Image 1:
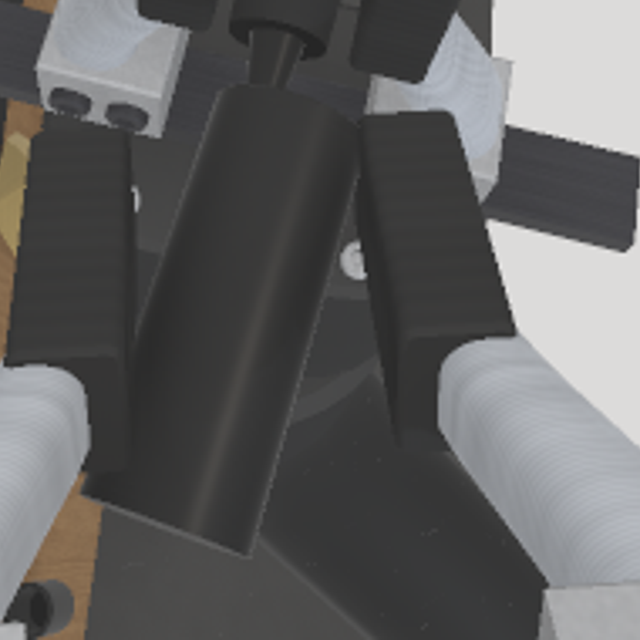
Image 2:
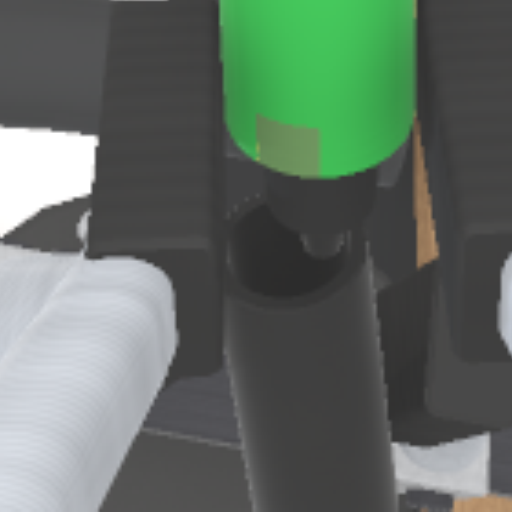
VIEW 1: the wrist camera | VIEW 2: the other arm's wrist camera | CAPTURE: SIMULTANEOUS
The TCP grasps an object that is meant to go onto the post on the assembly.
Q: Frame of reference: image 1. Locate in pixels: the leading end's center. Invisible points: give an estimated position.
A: x=292, y=117
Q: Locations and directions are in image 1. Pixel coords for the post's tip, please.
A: x=263, y=98
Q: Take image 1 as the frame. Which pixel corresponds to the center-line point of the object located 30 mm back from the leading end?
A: x=187, y=450
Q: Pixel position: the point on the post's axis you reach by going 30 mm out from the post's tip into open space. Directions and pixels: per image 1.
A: x=184, y=432
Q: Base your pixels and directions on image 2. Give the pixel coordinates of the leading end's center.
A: x=288, y=245
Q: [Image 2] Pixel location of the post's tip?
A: x=322, y=244
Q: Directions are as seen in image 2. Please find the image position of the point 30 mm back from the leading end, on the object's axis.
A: x=320, y=464
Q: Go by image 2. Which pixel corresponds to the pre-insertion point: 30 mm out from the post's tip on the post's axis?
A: x=327, y=471
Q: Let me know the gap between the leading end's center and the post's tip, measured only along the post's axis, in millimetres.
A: 1.5 mm
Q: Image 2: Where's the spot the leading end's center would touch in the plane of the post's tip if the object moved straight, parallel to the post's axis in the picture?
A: x=288, y=233
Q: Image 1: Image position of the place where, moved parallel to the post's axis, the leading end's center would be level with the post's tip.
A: x=296, y=101
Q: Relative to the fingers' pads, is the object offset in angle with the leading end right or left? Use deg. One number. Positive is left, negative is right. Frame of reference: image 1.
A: -21.4
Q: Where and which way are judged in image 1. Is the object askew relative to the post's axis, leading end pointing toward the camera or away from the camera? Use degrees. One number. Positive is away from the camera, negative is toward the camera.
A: 0.6
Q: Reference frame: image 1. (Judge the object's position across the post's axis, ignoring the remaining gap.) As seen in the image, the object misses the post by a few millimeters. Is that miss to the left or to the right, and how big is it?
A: To the right, 3.1 mm
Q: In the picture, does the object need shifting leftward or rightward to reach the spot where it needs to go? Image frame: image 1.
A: It needs shifting leftward.
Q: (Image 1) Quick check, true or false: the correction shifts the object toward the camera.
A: False
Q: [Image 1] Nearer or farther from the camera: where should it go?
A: farther
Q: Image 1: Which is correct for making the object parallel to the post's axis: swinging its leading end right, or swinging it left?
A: left
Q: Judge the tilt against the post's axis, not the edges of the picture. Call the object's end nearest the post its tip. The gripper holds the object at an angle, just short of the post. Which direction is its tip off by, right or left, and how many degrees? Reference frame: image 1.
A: Right, 4.7 degrees
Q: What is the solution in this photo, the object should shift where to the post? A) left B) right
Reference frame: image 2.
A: B
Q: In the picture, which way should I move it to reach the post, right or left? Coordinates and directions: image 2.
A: right
